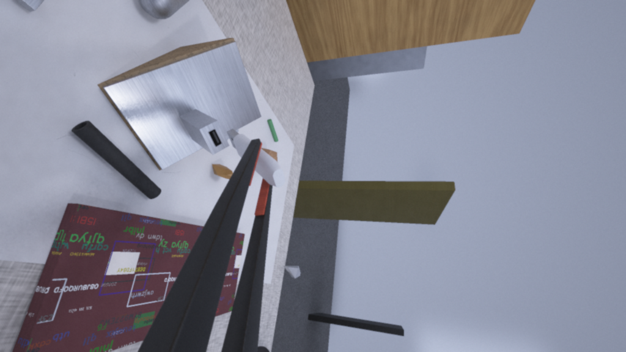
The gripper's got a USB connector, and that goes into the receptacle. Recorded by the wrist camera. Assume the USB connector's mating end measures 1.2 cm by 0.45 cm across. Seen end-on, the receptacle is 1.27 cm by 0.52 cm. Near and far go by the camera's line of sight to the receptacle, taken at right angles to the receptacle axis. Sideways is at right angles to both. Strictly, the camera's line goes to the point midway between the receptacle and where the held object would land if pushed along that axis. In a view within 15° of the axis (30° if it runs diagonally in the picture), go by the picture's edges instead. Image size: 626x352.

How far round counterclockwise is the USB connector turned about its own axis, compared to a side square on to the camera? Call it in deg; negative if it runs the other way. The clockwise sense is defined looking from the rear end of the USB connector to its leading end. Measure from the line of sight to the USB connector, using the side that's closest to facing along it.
-23

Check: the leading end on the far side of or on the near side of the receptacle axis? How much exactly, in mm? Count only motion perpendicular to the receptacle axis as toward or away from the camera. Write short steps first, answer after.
Leading end at [232, 137], receptacle at [215, 138]
Gap along the axis ≈ 30.2 mm
Pushed straight in, it lands at [213, 126]
Its miss has a component of 7.8 px to the near side
Scale that way ≈ 1.33 px/mm
Offset = 7.8 / 1.33 = 5.9 mm
Answer: 5.9 mm to the near side

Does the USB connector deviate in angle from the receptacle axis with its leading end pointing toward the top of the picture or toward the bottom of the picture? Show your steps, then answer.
Leading end at [232, 137]
50 mm back along its center line: [275, 174]
If it were straight, that would be at [277, 163]
The difference has a component of 11.3 px toward the bottom of the picture
At about 1.92 px/mm, that's 11.3 / 1.92 = 5.9 mm
Its rear end leans asin(5.9 / 50) = 7° that way, so its leading end points toward the top of the picture
Answer: up

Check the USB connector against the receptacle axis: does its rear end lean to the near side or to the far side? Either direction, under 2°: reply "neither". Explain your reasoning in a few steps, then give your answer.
If it were straight, the USB connector would be seen about 30° from end-on
It's seen about 34° from end-on
Its rear end leans 34 - 30 = 4° to the far side, so its leading end points to the near side
Answer: far side

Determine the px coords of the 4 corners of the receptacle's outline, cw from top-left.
[208, 132], [214, 128], [221, 143], [215, 146]

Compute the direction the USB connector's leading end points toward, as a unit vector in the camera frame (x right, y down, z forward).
[-0.64, -0.48, 0.60]

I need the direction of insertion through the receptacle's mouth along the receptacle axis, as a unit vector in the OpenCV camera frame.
[-0.67, -0.36, 0.65]

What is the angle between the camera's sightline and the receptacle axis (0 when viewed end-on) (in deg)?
27

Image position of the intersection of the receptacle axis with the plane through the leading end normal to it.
[234, 150]
